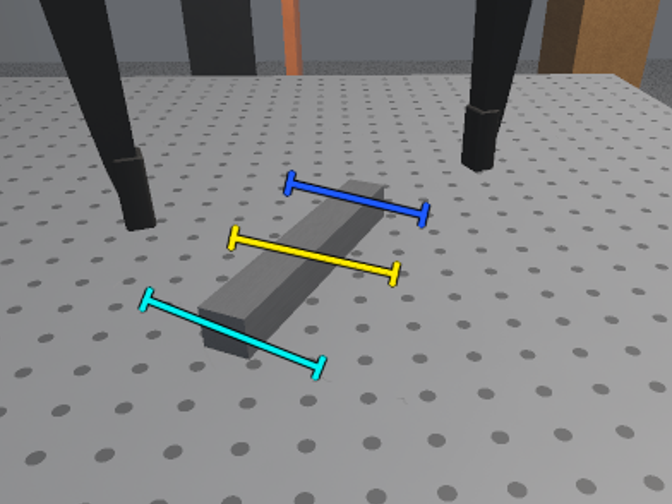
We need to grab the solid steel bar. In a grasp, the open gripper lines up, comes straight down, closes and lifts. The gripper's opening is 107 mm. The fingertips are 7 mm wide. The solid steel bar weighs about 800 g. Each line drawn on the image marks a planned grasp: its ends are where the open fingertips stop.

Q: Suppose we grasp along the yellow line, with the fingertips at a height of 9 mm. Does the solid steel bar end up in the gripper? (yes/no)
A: yes
